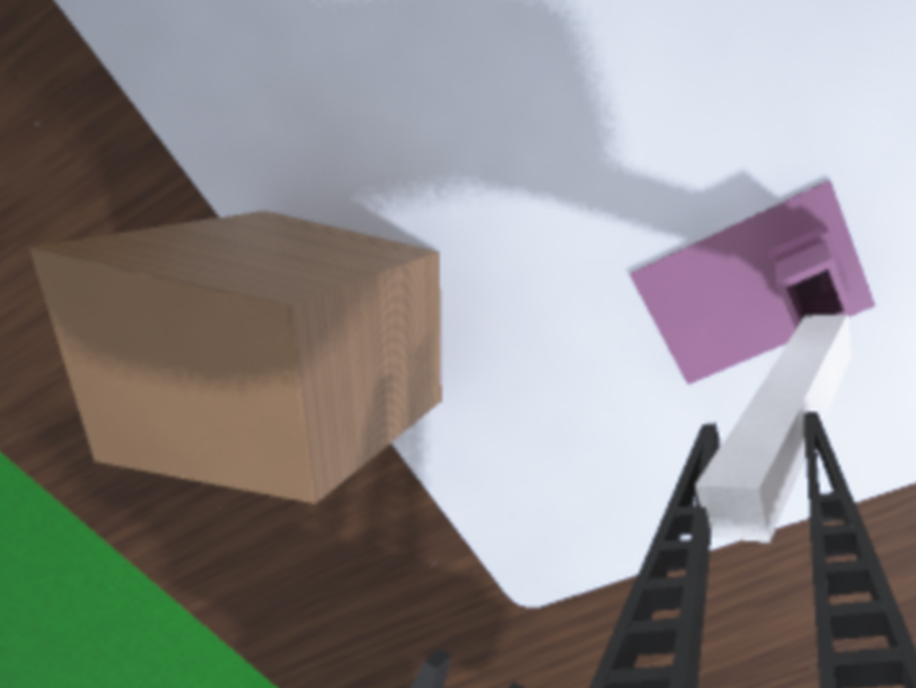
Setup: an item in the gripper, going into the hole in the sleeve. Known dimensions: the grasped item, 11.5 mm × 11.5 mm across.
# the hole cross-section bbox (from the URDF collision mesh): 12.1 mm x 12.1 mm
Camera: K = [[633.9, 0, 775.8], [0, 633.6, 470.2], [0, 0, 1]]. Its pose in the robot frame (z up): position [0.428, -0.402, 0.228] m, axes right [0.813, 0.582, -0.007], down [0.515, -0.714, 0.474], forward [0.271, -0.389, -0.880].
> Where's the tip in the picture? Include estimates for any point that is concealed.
(828, 336)
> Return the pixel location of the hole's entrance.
(815, 299)
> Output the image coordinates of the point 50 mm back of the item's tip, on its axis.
(775, 434)
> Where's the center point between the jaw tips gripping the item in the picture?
(760, 426)
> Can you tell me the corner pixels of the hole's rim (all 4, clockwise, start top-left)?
(785, 287), (828, 268), (844, 311), (803, 328)
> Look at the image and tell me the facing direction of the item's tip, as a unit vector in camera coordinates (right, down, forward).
[0.28, -0.57, 0.78]
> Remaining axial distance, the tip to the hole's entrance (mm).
Can't tell exactly when looking along the axis: roughly 0 to 18 mm. A side view would settle it.
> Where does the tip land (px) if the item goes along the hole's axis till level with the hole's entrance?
(827, 330)
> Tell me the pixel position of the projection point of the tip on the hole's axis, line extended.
(816, 304)
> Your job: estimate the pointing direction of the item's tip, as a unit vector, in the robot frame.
[0.15, 0.26, -0.95]
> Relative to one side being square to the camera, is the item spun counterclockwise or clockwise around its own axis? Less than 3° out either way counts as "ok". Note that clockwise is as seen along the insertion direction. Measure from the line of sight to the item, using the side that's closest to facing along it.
counterclockwise
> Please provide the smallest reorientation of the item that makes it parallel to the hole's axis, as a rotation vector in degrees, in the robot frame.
[-15, 9, 0]
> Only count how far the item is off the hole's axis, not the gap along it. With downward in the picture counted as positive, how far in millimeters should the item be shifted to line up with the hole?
-8.4 mm
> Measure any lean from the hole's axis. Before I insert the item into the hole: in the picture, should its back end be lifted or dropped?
Lifted
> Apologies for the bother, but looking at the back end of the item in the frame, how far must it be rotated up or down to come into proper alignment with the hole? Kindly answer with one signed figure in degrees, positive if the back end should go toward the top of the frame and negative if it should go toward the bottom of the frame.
+7°
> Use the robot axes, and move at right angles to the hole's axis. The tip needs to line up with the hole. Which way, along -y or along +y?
+y
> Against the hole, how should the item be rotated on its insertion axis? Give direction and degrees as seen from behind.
Anticlockwise 16°
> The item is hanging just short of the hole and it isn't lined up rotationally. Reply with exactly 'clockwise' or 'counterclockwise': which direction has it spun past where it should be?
clockwise
